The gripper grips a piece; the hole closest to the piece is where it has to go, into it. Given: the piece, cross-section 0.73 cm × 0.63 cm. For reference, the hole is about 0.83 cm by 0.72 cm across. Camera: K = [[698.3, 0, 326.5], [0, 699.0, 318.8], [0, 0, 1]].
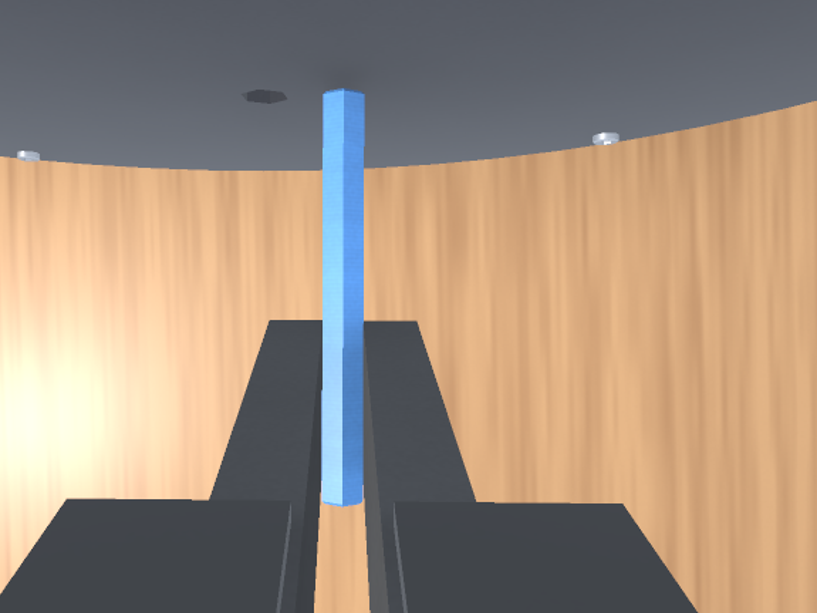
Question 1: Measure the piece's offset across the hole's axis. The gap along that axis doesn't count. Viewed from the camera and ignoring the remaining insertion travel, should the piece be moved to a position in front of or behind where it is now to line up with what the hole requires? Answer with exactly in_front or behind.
behind

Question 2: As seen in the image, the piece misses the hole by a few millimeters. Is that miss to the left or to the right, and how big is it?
To the right, 12.9 mm
